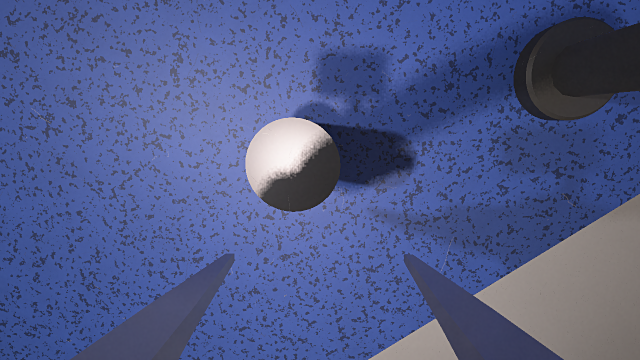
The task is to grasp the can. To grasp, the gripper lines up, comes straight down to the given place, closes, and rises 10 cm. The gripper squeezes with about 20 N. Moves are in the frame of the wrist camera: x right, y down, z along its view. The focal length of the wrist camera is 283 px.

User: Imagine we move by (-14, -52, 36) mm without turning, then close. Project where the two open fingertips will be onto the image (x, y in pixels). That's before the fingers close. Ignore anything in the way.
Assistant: (229, 158) and (364, 159)

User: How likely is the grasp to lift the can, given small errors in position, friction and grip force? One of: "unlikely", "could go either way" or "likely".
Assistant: likely
